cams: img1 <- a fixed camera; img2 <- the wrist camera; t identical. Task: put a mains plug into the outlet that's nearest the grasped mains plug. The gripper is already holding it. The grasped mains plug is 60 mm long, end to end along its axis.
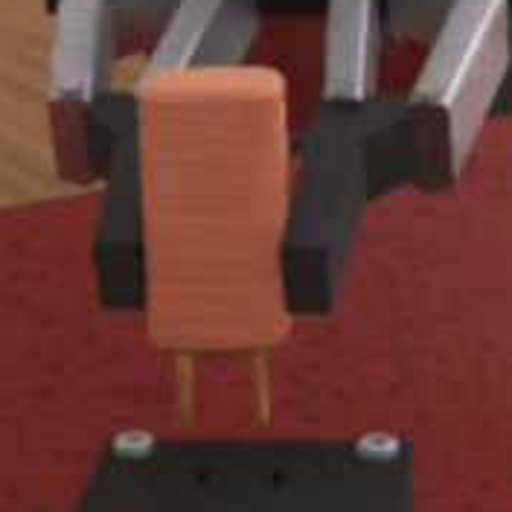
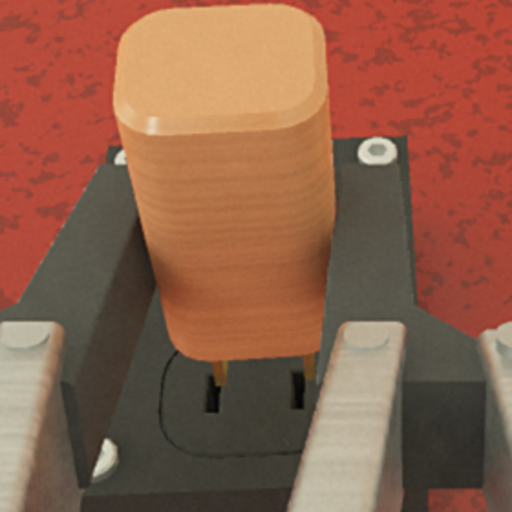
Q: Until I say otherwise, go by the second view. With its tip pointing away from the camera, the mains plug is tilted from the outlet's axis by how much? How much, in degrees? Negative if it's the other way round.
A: 2
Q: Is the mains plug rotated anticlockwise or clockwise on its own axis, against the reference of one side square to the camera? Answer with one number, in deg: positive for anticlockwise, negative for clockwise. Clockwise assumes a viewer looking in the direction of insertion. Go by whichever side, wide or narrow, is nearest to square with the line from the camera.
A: -7
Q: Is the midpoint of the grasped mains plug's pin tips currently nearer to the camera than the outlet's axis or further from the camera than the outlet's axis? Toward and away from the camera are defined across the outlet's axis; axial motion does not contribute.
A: nearer
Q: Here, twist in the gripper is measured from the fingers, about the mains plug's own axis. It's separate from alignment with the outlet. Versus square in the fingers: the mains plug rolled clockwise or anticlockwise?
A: anticlockwise
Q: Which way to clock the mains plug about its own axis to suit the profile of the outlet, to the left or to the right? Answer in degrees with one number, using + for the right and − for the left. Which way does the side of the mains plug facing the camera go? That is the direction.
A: -2
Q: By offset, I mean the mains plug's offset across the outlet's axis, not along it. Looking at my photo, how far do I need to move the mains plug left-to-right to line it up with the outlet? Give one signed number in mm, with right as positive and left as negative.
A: -2 mm
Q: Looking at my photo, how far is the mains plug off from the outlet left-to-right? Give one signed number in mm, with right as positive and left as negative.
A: +2 mm
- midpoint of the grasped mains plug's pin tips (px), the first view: (224, 424)
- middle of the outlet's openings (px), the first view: (238, 475)
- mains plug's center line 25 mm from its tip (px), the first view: (218, 282)
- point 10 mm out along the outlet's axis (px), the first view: (236, 420)
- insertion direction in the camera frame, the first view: [0.02, 0.96, 0.30]
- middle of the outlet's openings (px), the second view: (255, 390)
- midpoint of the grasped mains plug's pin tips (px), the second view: (266, 366)
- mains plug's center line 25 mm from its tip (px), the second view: (250, 257)
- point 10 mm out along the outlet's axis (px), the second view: (249, 350)
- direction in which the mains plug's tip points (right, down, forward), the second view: [-0.01, 0.65, 0.76]
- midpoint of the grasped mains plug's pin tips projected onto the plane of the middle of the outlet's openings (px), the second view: (271, 400)
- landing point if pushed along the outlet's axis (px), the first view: (226, 471)
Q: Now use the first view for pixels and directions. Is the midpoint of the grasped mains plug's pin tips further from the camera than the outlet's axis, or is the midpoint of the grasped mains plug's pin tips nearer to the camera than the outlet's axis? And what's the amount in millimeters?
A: 2 mm further
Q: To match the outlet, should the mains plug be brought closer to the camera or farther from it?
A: Closer
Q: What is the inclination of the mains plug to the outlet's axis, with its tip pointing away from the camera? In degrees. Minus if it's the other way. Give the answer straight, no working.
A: -2
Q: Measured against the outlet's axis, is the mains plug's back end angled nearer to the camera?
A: no
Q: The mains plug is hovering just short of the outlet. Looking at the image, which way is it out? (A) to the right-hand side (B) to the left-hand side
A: B
